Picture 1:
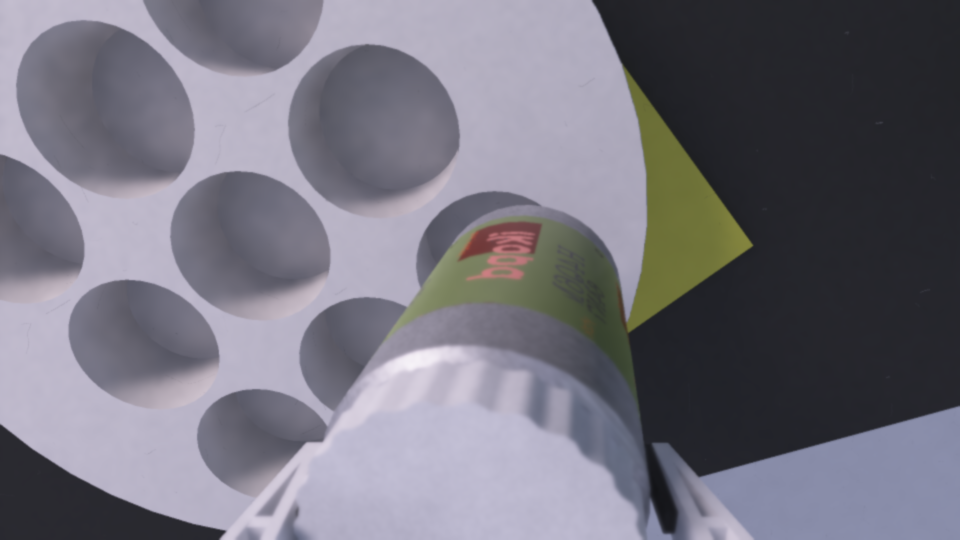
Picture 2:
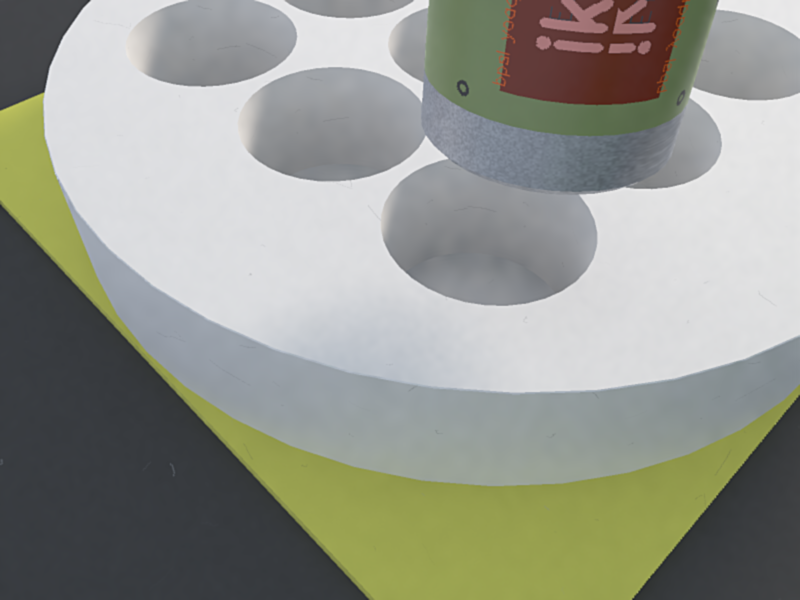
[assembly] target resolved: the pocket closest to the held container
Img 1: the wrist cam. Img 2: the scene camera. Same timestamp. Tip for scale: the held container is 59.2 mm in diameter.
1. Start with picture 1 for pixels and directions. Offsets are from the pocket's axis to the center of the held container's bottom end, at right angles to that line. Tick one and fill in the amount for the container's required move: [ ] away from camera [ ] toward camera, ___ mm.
Away from camera, 6.4 mm
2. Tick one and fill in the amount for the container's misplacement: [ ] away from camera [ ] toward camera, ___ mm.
Toward camera, 6.4 mm
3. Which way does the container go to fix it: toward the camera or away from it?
Away from the camera, 6.4 mm.
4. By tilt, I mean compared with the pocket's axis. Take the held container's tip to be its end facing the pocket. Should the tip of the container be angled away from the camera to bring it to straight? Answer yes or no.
no
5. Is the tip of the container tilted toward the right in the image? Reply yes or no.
yes
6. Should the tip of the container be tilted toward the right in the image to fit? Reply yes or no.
no
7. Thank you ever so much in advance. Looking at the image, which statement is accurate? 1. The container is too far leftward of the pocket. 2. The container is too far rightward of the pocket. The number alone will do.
2
